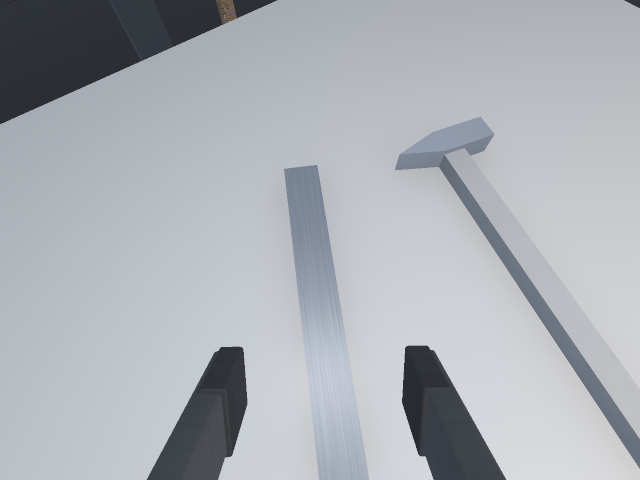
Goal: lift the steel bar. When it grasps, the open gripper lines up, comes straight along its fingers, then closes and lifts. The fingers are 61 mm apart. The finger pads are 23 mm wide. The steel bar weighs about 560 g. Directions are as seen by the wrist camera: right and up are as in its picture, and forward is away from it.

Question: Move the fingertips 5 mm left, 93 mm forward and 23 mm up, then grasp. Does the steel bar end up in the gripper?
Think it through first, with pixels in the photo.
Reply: Open fingertips: [268, 285] and [361, 284]
Their height above the table: 14 mm
Way in: clear.
The fingers overlap it by 9 mm from their tips.
Width at the pads: 27 mm
Once gripped, the pads press on it about 10° from head-on.
Weight: about 560 g
Center of mass: [318, 297]
The pads can hold that.
Answer: Yes

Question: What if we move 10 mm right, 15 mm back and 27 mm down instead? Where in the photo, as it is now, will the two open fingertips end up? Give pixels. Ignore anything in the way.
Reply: [264, 472] and [441, 471]

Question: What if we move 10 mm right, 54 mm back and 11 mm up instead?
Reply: [238, 422] and [504, 421]
